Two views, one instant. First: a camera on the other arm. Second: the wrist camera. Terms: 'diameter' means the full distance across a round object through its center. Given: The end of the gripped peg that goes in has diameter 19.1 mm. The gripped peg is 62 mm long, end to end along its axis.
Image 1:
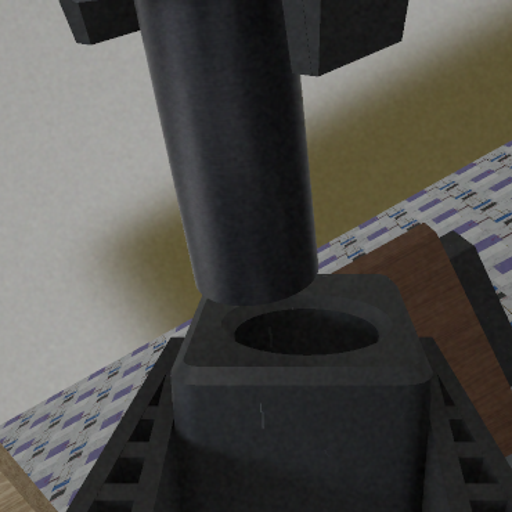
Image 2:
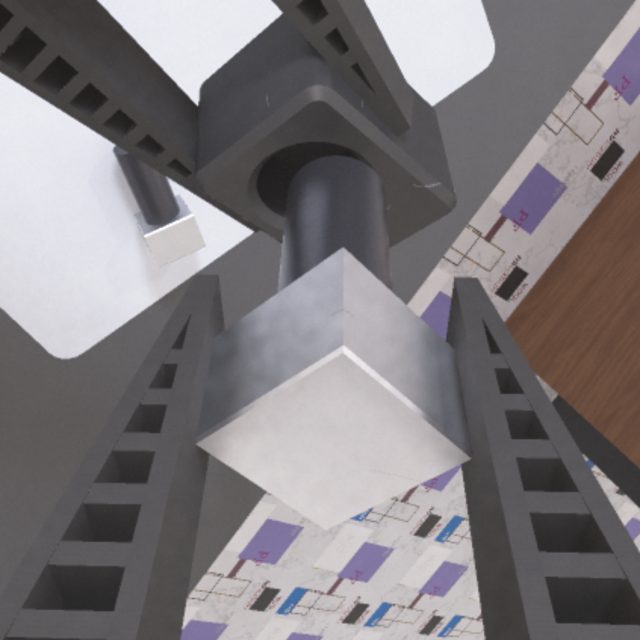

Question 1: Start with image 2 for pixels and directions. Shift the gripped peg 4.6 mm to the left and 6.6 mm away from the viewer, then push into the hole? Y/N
No. Swing the gripped peg's back end 4 deg to the right and 14 deg away from the viewer, pivoting on its leading end. Then make that move, and push it straight in.
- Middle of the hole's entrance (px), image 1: (306, 321)
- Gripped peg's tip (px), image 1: (256, 272)
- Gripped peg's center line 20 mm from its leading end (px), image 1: (237, 145)
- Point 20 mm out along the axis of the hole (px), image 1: (307, 197)
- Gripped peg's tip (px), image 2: (336, 198)
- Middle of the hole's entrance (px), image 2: (312, 191)
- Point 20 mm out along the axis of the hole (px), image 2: (318, 265)
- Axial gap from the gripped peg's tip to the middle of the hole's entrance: 9.0 mm
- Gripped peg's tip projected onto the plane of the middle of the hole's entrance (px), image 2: (332, 166)
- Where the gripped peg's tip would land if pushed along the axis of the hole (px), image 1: (258, 326)
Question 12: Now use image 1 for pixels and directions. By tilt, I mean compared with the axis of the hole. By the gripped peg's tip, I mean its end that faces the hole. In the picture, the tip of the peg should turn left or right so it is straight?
left
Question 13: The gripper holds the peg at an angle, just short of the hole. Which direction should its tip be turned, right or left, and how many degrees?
Left, 6 degrees
